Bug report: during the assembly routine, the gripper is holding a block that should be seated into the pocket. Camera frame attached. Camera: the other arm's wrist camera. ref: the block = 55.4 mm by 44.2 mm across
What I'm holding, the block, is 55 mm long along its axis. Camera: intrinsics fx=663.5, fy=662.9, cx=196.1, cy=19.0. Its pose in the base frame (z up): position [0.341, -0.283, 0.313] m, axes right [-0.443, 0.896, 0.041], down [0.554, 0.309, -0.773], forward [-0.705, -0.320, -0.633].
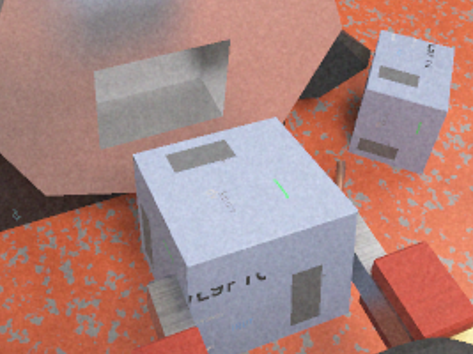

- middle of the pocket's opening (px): [163, 95]
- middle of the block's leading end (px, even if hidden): [208, 182]
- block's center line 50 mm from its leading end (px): [268, 279]
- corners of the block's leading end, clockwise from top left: [133, 154], [274, 117], [272, 207], [143, 247]
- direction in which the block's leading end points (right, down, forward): [-0.36, -0.39, 0.85]
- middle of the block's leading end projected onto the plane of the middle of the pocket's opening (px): [163, 92]
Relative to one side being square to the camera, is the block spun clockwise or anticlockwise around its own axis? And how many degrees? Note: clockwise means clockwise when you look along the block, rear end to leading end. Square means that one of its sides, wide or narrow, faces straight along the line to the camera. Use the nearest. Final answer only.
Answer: clockwise, 22.7°
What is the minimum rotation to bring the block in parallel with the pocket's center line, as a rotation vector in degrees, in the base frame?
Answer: [-11, 10, 1]
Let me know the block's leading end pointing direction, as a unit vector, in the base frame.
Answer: [-0.66, -0.71, -0.25]
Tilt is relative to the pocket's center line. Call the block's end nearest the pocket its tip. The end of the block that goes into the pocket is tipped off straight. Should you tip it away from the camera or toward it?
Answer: toward
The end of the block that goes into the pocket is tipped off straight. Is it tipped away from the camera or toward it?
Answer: away
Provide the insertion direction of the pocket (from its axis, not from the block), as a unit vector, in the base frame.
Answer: [-0.67, -0.74, 0.00]
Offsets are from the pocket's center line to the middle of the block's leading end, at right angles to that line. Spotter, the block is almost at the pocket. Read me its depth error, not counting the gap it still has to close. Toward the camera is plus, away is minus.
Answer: +1.8 mm
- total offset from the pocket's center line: 1.8 mm
